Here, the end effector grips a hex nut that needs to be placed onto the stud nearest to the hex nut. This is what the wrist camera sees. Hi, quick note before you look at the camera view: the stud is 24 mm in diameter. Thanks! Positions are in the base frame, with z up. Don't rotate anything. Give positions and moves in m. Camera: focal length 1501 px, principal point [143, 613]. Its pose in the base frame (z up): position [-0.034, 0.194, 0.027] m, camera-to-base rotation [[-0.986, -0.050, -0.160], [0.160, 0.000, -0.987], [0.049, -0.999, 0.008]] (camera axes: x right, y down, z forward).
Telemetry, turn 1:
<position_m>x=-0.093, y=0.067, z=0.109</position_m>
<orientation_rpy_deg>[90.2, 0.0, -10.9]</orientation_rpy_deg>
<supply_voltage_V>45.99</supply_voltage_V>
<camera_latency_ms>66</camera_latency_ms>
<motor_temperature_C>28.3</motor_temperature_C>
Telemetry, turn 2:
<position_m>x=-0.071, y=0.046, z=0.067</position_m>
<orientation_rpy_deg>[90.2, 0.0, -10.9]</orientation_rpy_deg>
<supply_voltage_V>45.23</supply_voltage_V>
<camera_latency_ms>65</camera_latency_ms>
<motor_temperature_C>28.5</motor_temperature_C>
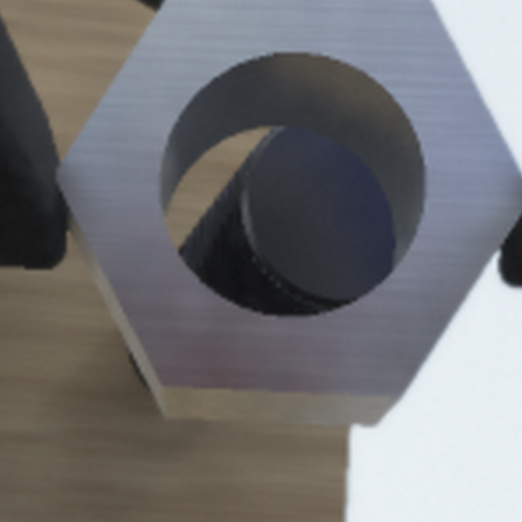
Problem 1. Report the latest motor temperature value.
28.5 C
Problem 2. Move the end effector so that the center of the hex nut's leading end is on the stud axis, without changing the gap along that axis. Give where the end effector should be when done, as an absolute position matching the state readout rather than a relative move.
x=-0.081, y=0.046, z=0.075
